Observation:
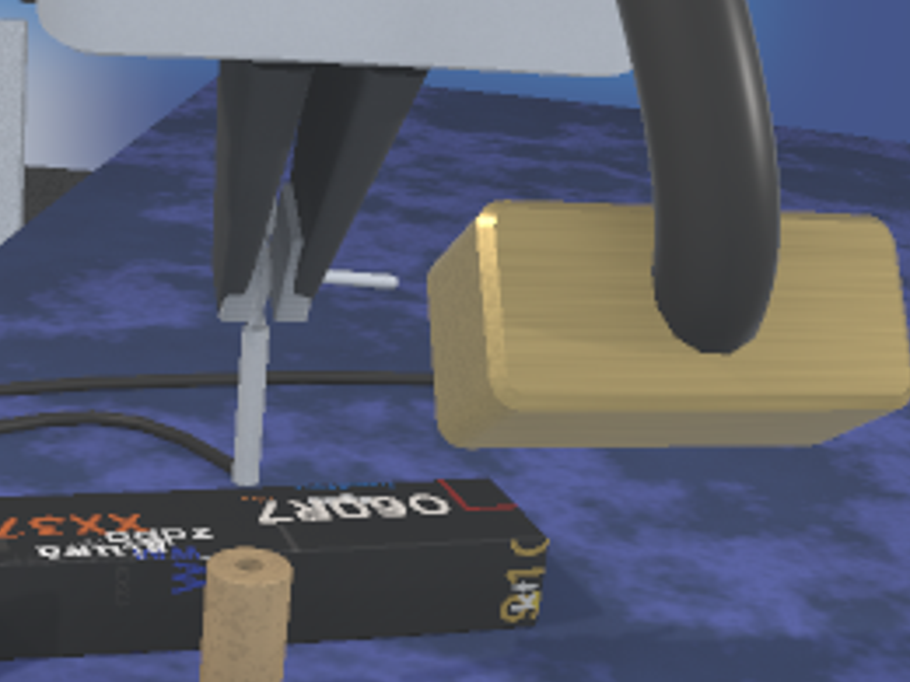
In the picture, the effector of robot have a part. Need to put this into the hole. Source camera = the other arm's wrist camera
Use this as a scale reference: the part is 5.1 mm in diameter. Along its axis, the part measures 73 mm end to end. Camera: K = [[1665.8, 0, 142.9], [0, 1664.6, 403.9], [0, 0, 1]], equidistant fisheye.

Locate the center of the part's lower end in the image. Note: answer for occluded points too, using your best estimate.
(245, 482)
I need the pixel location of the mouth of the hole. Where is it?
(249, 564)
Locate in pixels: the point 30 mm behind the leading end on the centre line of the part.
(255, 338)
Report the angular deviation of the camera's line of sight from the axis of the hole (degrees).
65 degrees
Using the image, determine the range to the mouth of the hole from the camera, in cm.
33.5 cm
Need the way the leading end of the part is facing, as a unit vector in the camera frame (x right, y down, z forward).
[-0.04, 0.94, 0.34]
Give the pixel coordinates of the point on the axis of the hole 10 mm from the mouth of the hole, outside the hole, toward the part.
(253, 519)
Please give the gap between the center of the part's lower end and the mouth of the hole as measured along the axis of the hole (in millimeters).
16.8 mm
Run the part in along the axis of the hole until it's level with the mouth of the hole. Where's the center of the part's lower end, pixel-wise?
(239, 559)
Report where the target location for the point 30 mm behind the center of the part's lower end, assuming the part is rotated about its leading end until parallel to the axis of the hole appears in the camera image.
(255, 338)
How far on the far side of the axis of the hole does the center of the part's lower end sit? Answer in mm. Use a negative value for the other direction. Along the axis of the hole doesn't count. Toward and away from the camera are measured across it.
2.2
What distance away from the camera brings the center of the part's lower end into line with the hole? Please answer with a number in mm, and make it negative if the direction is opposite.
-2.2
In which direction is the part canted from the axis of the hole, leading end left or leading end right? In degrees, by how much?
0 degrees
